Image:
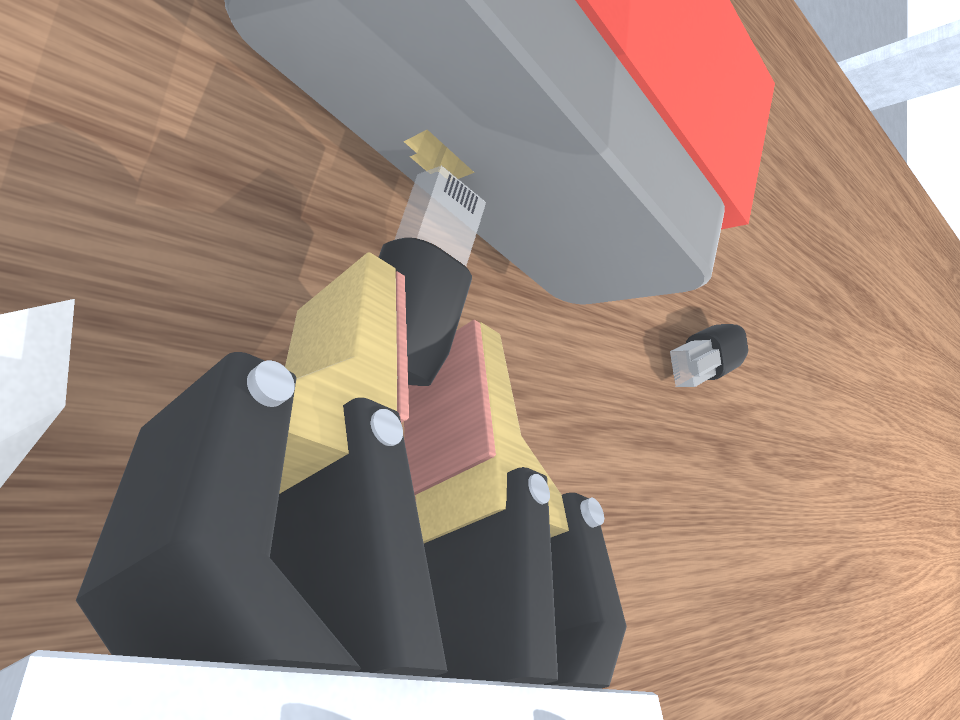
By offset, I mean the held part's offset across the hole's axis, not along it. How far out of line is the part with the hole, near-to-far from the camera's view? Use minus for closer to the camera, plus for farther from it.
+2.4 mm
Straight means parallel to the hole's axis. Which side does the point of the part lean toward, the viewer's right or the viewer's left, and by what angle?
The viewer's left, 2°
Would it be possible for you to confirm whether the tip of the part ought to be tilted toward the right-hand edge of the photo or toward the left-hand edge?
It ought to be tilted toward the right-hand edge.
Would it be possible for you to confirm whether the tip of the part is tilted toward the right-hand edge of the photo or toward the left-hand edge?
It is tilted toward the left-hand edge.
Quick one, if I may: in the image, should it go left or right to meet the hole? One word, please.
left
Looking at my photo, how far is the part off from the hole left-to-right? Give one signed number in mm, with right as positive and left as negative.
+4.1 mm
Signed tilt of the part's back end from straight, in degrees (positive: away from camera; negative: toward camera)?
+3°
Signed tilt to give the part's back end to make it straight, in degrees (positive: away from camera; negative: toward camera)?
-3°
